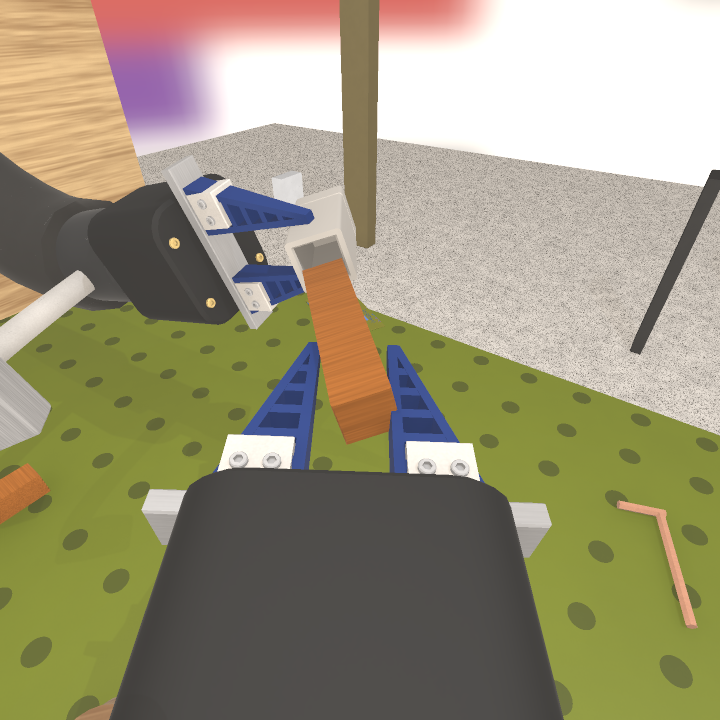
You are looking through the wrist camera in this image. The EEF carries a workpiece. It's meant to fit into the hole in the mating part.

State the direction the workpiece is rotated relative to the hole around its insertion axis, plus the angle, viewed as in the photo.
clockwise, 3.2°
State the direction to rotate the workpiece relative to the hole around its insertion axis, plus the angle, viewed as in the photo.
counterclockwise, 3.2°
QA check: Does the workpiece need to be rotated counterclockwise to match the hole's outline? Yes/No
Yes
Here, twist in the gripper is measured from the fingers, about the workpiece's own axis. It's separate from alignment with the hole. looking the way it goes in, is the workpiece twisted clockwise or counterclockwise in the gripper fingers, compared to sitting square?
counterclockwise
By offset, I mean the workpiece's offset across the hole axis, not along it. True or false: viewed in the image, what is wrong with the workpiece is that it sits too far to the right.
True
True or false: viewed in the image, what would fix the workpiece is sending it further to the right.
False
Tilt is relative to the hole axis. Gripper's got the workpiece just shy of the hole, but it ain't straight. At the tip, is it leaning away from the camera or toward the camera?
Away
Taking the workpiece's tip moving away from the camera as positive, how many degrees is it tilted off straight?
3.2°
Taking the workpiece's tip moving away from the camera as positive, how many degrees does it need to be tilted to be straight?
-3.2°
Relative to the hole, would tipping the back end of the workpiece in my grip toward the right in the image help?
No
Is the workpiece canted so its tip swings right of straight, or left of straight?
Left
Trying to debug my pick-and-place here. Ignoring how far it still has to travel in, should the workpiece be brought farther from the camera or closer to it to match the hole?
Closer
